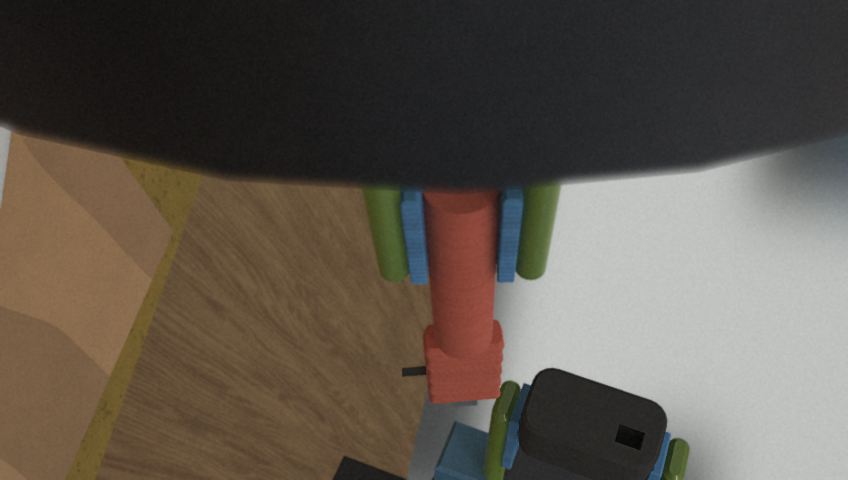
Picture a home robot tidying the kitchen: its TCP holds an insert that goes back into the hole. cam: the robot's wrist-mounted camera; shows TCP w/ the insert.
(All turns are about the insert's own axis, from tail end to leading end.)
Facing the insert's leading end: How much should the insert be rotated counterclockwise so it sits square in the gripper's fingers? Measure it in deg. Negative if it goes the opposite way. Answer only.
4
